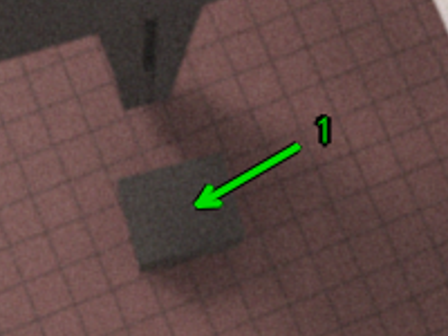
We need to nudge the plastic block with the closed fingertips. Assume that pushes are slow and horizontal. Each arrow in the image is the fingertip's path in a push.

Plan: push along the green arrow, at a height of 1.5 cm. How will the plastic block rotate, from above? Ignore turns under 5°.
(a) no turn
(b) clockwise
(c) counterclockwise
a
